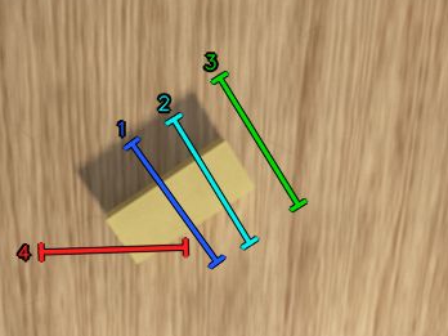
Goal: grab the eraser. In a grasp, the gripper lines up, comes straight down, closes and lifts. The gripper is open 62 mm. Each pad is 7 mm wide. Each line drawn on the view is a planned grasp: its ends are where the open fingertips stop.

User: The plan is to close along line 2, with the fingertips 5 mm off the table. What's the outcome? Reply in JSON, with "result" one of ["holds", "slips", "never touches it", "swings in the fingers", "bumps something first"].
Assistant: {"result": "holds"}
